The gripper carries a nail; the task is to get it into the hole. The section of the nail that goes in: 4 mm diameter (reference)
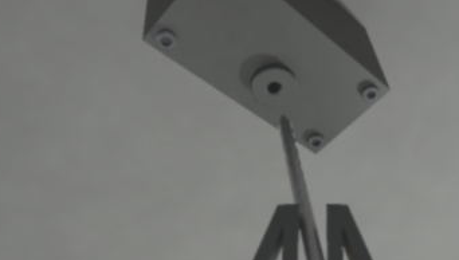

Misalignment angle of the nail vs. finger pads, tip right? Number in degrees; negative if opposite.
-9

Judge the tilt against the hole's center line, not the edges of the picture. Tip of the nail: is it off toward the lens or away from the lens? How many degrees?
Away from the lens, 8°

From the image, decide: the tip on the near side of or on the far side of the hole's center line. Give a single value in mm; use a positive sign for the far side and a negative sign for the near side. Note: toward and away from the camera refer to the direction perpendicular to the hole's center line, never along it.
-9.0

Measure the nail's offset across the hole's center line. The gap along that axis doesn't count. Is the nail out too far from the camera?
No

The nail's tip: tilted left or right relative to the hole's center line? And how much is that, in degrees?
left, 1 degree

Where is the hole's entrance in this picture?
(274, 88)

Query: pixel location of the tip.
(282, 115)

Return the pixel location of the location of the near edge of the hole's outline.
(273, 83)

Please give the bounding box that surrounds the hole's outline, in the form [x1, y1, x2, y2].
[267, 82, 281, 94]

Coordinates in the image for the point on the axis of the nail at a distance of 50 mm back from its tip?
(305, 216)

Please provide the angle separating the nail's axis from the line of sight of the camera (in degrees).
30 degrees

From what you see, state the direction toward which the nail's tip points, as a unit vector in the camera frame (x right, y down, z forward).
[-0.15, -0.61, 0.78]

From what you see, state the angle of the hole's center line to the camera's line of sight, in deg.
35 degrees

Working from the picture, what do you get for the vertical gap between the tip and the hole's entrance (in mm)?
27.4 mm

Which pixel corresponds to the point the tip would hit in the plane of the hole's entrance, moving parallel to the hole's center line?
(274, 66)
